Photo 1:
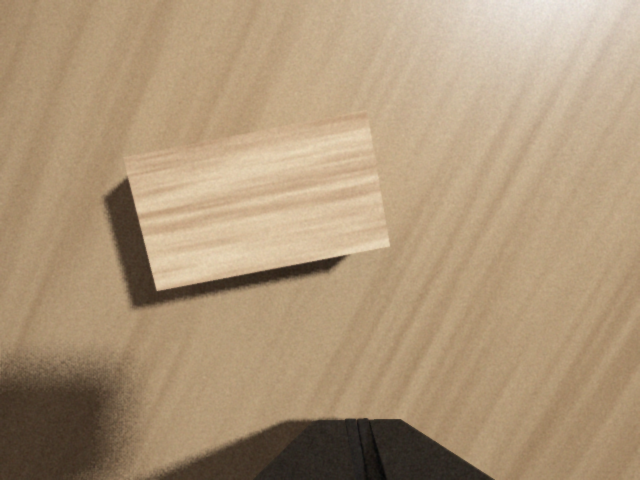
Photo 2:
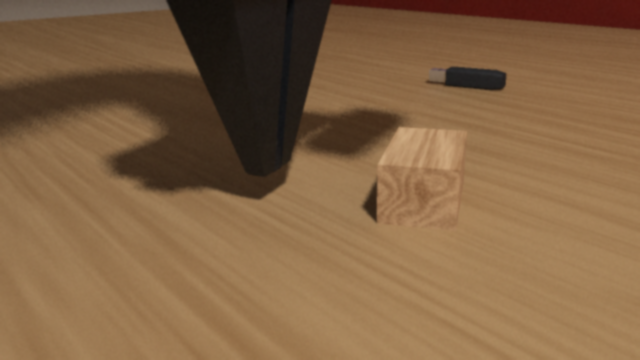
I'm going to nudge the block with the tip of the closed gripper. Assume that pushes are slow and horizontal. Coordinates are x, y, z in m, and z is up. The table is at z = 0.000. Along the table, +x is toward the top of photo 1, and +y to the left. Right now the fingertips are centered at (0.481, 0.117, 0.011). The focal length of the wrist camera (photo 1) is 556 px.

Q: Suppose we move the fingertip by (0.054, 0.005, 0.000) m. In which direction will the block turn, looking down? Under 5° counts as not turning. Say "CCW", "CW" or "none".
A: CCW

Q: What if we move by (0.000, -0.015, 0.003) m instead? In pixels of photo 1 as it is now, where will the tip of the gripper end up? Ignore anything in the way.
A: (427, 439)

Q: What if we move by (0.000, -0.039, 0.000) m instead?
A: (534, 430)
